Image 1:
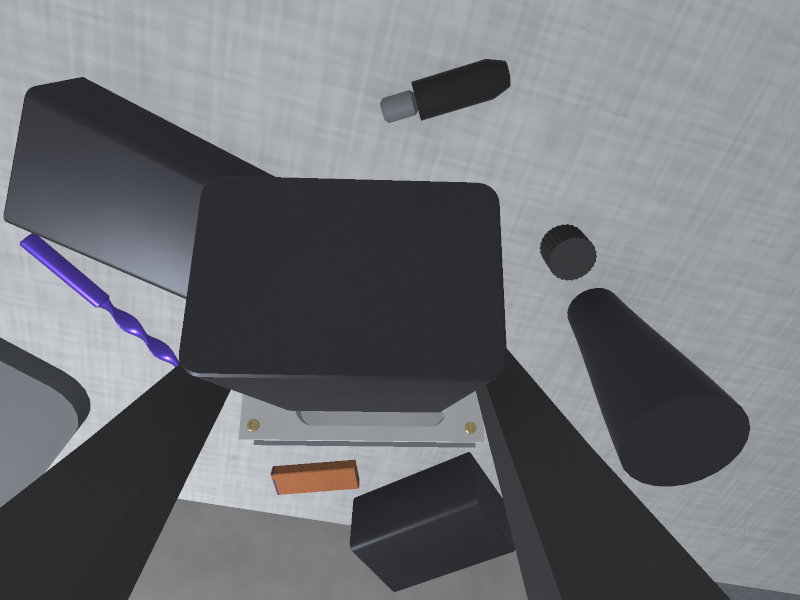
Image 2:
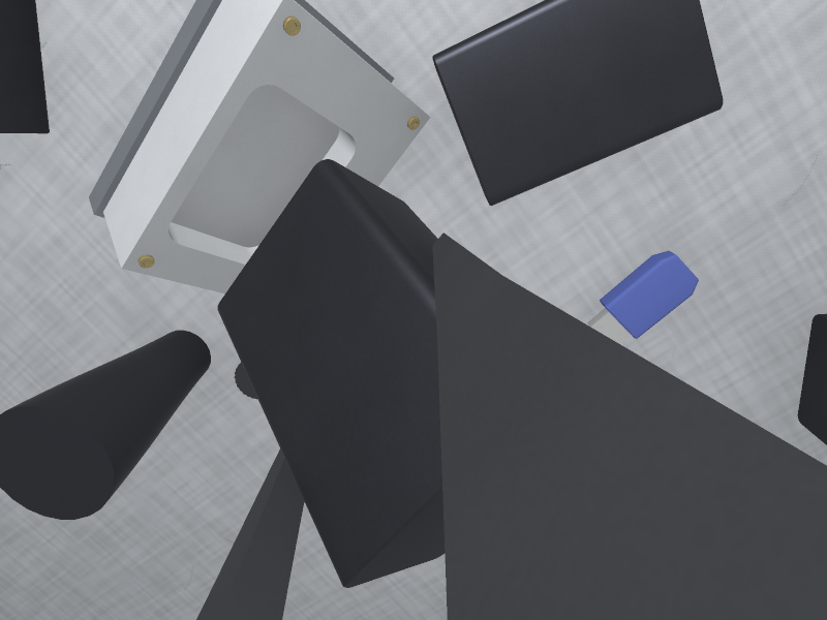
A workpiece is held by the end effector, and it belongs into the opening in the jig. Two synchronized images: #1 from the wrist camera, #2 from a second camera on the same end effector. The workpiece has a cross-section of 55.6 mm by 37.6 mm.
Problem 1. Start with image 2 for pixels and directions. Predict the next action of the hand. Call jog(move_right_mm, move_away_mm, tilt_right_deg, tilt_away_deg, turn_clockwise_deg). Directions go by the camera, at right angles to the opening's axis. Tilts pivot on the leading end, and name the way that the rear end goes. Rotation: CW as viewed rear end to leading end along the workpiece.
jog(-1.1, 0.7, 0, 0, 0)
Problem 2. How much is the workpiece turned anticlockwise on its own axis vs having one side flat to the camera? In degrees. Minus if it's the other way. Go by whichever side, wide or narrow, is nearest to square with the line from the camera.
28
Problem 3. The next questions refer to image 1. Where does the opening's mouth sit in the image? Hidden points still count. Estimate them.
x=372, y=371
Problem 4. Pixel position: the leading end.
x=365, y=355
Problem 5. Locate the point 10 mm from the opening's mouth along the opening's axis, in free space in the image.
x=371, y=368
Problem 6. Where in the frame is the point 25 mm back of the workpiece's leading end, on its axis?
x=362, y=340
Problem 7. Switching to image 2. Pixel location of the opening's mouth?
x=266, y=188
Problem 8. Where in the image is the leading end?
x=315, y=256
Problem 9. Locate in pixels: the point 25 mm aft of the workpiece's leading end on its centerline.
x=352, y=311
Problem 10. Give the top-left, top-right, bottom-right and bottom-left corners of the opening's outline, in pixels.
x=261, y=75, x=363, y=142, x=270, y=272, x=160, y=238
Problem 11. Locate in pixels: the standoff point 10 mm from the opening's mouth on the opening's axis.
x=276, y=204
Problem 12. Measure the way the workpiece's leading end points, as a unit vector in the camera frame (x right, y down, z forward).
[-0.51, -0.66, 0.54]
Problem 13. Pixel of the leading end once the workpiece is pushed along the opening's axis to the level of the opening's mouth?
x=268, y=185
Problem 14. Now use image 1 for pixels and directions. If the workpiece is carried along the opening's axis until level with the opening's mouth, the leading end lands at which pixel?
x=369, y=372
